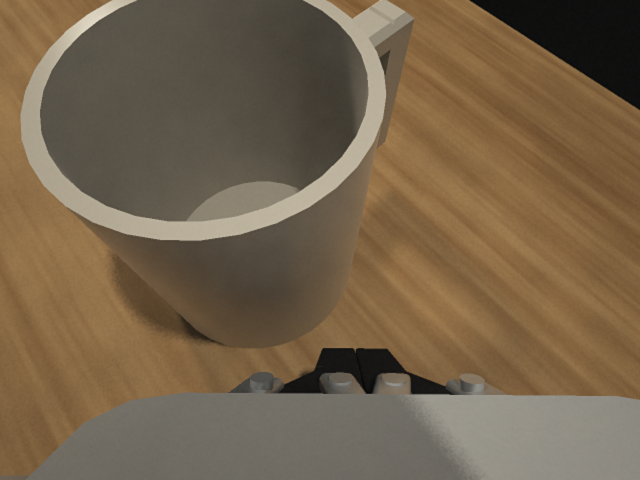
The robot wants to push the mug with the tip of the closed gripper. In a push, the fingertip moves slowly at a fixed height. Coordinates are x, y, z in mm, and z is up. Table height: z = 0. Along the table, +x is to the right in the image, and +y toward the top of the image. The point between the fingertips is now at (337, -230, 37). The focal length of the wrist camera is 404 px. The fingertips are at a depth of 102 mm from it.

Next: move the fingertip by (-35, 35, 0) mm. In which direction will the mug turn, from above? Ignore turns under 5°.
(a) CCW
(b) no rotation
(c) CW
c

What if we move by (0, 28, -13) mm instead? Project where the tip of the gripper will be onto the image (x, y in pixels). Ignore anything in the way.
(347, 298)

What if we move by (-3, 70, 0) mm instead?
(335, 161)
